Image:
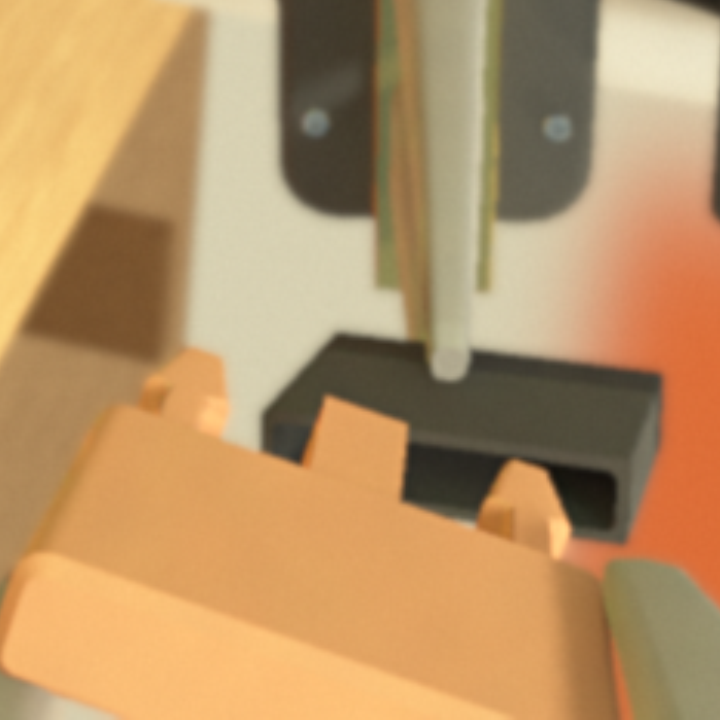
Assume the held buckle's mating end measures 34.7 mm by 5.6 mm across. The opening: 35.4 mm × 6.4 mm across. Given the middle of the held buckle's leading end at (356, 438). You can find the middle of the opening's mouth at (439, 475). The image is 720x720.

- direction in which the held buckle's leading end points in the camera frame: [0.07, -0.16, 0.98]
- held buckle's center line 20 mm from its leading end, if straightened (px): (270, 551)
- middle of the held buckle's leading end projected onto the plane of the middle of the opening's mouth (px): (448, 317)
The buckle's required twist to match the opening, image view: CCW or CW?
CCW
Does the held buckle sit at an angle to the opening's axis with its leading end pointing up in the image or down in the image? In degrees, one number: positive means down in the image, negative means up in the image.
0
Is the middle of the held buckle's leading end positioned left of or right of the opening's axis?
right
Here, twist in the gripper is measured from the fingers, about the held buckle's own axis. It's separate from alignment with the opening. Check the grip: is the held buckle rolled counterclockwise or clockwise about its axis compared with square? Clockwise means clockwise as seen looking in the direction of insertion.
clockwise
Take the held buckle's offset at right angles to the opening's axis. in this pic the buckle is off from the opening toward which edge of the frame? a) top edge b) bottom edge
a
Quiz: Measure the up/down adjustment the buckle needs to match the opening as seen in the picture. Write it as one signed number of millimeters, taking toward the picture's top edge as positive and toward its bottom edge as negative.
-17 mm
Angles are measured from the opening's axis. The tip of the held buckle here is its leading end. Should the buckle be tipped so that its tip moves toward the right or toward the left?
Its tip should move toward the right.
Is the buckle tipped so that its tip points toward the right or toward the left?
Its tip points toward the left.
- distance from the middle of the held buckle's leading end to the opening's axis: 17 mm
